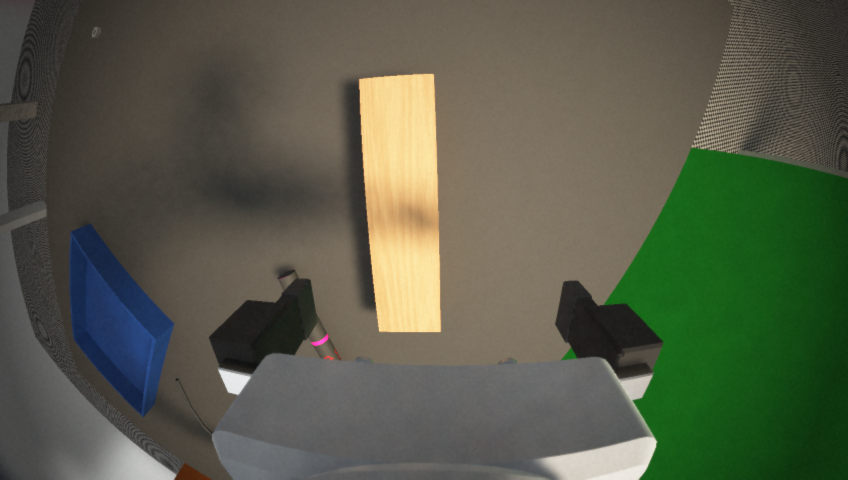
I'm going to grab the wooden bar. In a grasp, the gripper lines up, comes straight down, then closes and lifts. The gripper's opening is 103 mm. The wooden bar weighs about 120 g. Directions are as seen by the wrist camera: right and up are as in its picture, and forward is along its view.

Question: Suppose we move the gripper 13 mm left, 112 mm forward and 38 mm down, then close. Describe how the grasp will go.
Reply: It's held firmly, and lifts cleanly.

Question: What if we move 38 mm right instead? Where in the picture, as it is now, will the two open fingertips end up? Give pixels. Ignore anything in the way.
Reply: (402, 303) and (629, 298)

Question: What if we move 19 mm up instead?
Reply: (313, 258) and (560, 259)

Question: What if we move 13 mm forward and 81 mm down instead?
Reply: (336, 442) and (531, 445)

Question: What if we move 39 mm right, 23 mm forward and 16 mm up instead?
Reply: (409, 260) and (608, 259)

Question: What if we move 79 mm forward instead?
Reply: (354, 279) and (509, 280)

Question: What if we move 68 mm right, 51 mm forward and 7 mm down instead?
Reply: (461, 297) and (618, 292)

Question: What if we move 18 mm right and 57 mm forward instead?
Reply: (375, 283) and (547, 283)

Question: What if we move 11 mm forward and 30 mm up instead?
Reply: (321, 230) and (550, 231)
